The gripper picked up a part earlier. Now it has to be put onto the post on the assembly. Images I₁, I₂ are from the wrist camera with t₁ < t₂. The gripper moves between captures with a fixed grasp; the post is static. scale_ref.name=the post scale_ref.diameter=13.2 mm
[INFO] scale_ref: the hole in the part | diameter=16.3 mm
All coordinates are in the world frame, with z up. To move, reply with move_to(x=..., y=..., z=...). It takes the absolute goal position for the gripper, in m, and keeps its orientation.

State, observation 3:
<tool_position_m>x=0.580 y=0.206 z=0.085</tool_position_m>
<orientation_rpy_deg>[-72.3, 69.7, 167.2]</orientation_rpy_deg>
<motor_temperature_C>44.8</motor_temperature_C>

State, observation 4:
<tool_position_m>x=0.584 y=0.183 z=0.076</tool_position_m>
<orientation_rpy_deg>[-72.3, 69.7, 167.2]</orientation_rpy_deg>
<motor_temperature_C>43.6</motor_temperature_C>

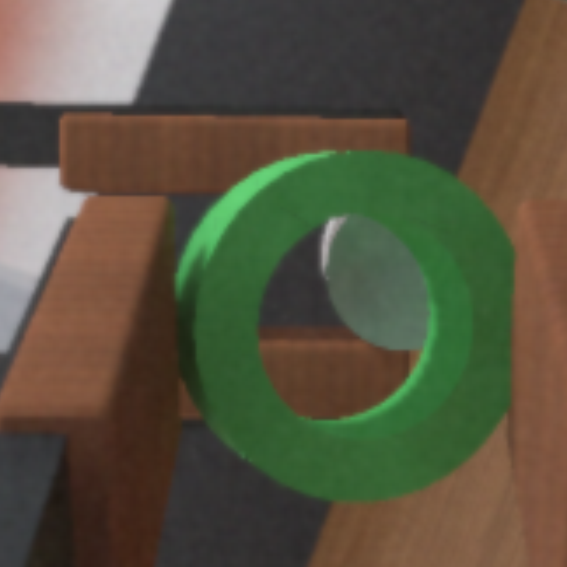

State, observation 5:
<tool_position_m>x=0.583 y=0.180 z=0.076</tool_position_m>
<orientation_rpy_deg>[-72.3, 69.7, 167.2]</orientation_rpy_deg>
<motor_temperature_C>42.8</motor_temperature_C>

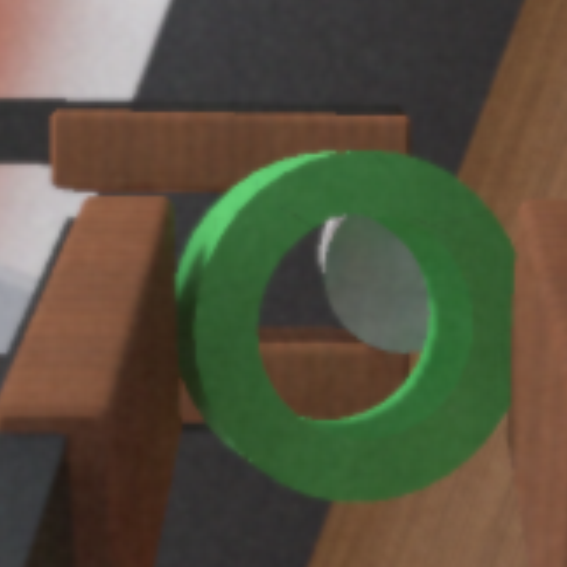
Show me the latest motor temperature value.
42.8 C
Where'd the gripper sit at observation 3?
x=0.580 y=0.206 z=0.085
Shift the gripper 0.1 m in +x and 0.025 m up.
move_to(x=0.683, y=0.180, z=0.101)
